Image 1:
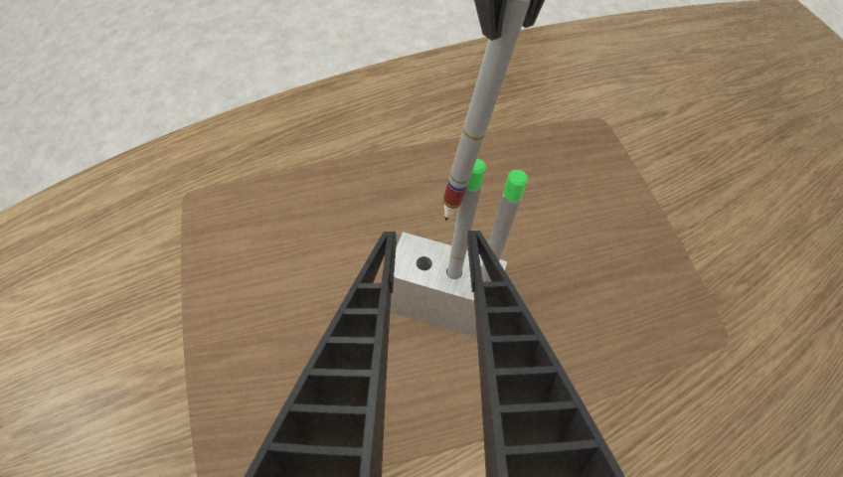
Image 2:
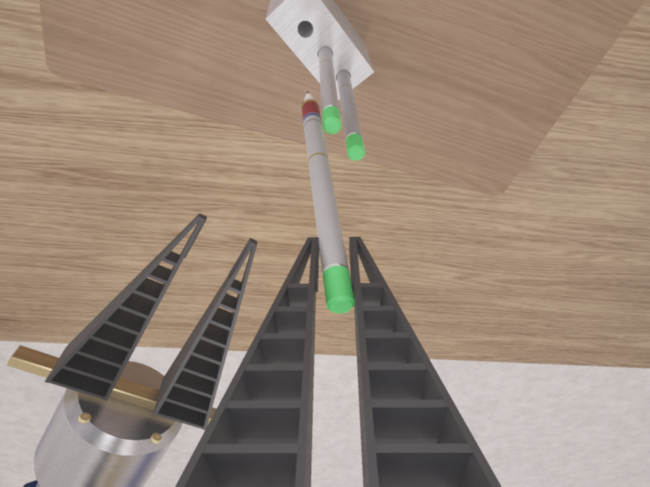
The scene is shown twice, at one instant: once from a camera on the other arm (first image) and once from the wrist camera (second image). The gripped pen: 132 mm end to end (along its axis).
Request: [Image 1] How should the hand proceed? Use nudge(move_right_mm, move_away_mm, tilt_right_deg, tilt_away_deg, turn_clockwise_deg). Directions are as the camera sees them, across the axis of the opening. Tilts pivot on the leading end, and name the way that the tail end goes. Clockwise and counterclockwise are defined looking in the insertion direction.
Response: nudge(-8.6, 9.1, -5, 0, 0)
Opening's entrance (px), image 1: [424, 263]
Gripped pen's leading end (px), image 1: [446, 220]
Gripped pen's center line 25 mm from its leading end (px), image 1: [456, 187]
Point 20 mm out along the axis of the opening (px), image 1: [425, 245]
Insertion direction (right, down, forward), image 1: [-0.04, 0.53, 0.85]
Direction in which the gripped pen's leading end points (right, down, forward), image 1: [-0.13, 0.51, 0.85]
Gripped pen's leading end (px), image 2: [307, 91]
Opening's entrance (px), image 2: [305, 29]
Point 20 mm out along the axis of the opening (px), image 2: [305, 40]
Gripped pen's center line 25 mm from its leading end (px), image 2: [311, 117]
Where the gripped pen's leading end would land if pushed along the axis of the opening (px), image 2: [307, 51]
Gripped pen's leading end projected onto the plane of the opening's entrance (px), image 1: [437, 278]
